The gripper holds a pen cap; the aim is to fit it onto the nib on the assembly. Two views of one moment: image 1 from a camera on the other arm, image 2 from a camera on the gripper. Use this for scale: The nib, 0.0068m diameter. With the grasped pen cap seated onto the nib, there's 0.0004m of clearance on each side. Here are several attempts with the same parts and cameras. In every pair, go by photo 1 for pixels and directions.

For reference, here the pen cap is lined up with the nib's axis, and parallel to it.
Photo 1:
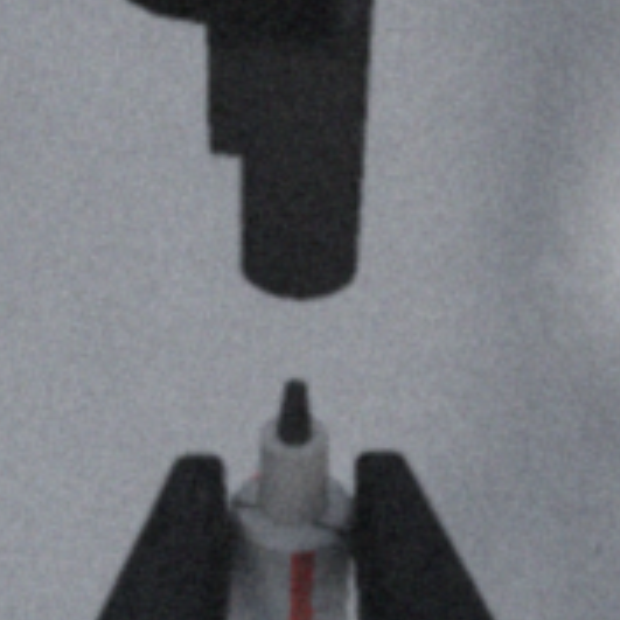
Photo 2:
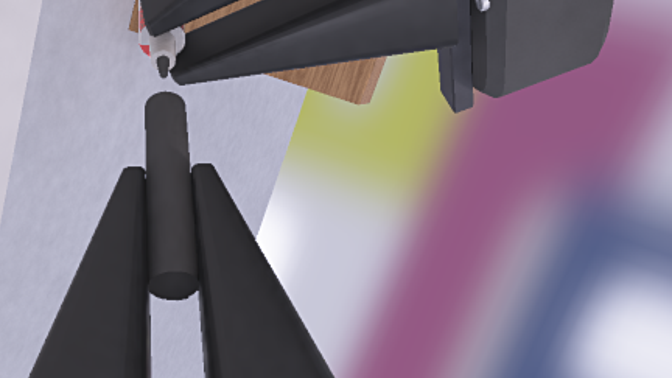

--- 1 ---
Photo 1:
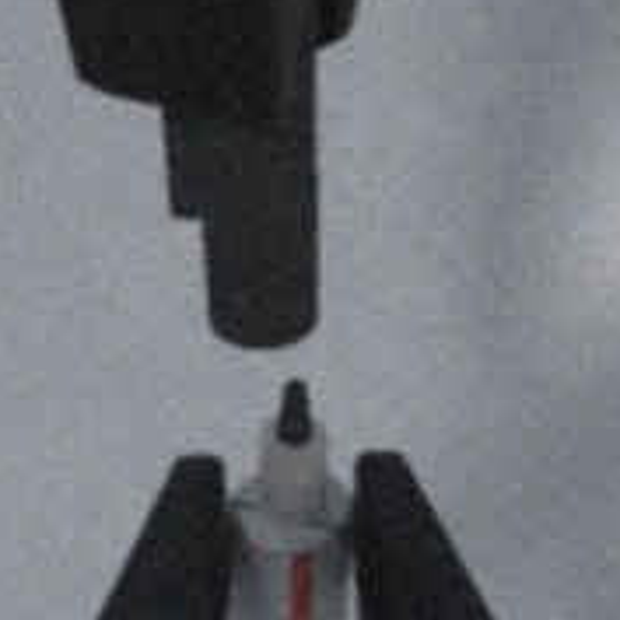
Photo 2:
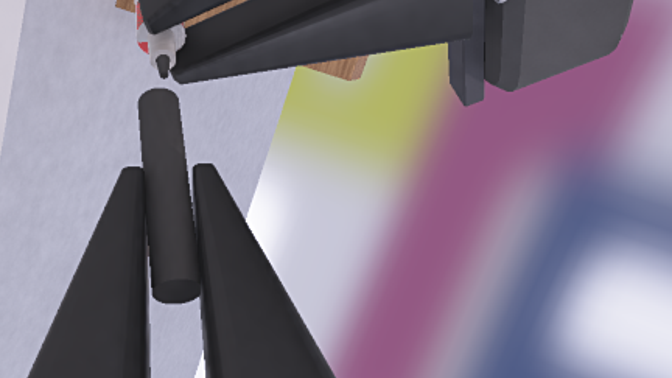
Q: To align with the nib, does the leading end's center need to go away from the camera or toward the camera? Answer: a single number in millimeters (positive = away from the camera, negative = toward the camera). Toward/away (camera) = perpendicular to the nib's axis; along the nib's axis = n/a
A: -3
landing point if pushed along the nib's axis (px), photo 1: (263, 365)
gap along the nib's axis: 5 mm

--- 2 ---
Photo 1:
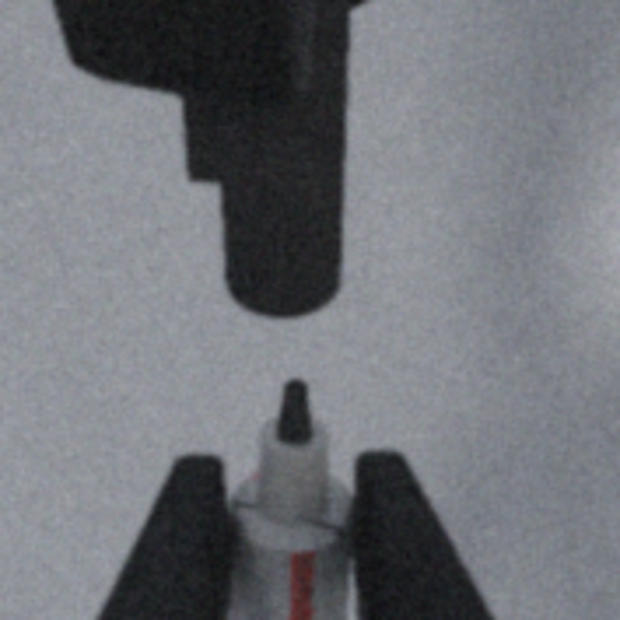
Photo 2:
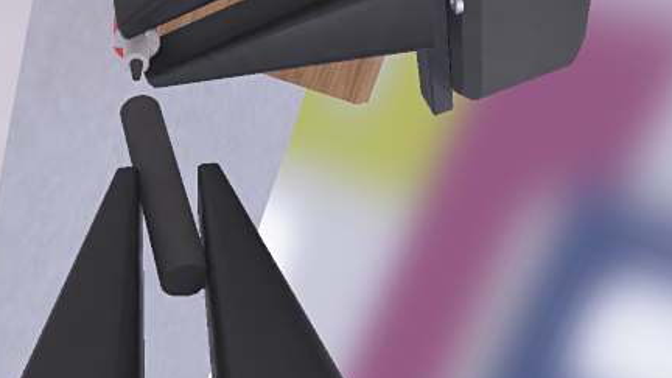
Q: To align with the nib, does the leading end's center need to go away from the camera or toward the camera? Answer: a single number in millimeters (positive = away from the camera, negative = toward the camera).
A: 0
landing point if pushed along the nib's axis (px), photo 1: (281, 387)
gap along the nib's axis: 11 mm
